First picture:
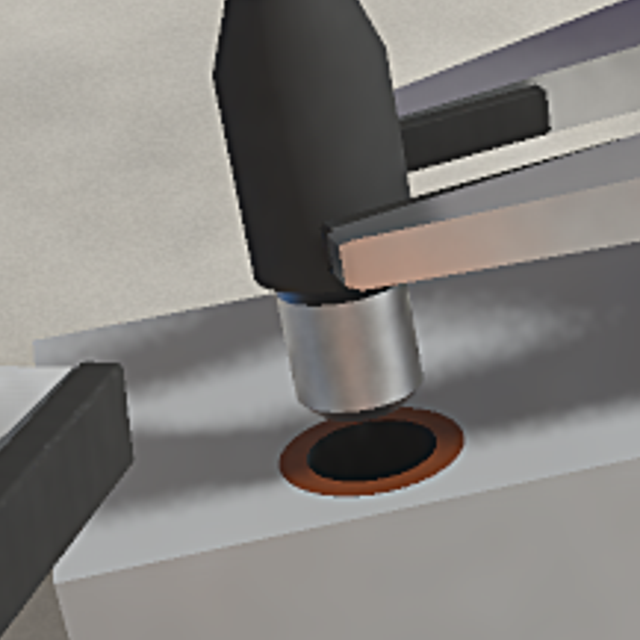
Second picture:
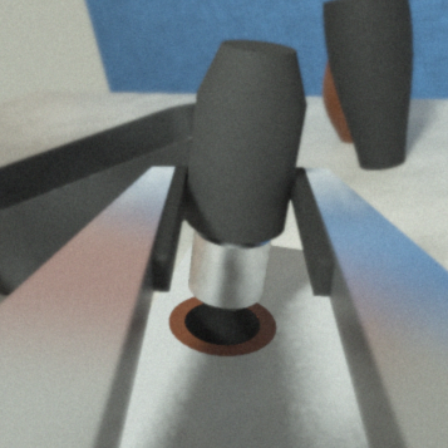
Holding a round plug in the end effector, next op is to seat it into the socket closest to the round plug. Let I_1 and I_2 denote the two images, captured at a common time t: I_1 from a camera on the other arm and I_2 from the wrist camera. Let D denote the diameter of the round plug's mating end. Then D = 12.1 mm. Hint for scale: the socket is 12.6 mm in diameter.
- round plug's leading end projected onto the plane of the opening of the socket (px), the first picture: [371, 450]
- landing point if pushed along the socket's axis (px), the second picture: [222, 322]
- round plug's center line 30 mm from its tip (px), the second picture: [249, 116]
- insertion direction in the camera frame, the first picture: [0.10, 0.85, 0.52]
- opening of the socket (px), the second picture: [222, 322]
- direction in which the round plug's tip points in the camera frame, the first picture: [0.12, 0.87, 0.47]
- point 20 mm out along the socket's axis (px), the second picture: [229, 212]
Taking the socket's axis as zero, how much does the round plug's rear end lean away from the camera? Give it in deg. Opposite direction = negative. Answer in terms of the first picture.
3.6
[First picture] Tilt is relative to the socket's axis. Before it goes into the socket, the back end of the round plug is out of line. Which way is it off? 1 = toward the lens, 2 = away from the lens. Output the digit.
2
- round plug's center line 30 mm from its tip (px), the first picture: [304, 90]
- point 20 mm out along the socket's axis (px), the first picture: [337, 256]
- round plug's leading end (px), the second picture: [223, 296]
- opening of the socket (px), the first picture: [371, 450]
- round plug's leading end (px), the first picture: [363, 403]
